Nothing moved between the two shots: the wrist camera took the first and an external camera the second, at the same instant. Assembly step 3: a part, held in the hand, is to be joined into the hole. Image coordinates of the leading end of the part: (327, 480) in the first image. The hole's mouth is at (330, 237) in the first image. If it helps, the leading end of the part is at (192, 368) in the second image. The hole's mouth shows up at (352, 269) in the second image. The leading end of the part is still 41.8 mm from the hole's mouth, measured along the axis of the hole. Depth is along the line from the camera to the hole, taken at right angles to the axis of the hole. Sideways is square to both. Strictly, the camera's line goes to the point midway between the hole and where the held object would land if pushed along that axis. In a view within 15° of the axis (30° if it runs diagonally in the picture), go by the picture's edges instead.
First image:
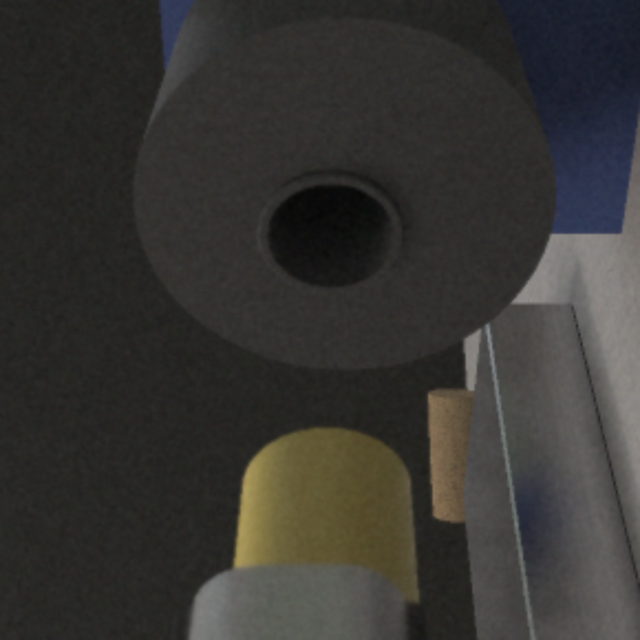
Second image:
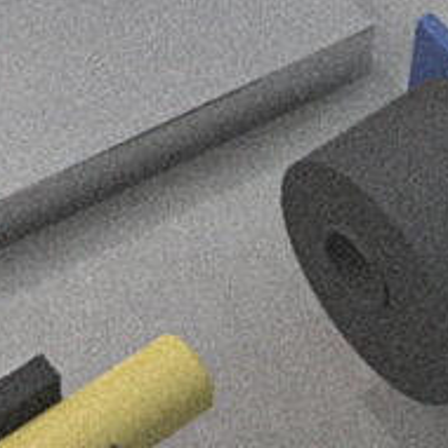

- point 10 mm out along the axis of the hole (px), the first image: (329, 281)
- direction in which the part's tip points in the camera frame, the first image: [-0.01, -0.44, 0.90]
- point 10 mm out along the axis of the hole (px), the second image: (315, 293)
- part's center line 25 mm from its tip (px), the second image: (93, 433)
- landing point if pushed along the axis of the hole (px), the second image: (348, 265)
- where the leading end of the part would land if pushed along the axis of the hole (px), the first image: (332, 244)
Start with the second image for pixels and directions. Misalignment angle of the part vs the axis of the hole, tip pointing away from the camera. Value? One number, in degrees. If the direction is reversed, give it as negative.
0
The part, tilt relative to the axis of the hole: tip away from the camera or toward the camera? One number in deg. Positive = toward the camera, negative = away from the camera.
0
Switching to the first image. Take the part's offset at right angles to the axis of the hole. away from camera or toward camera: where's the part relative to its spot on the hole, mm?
away from camera, 1.3 mm
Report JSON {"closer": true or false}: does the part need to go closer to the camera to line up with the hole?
{"closer": true}
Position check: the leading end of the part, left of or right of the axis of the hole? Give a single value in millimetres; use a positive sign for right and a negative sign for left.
+0.2
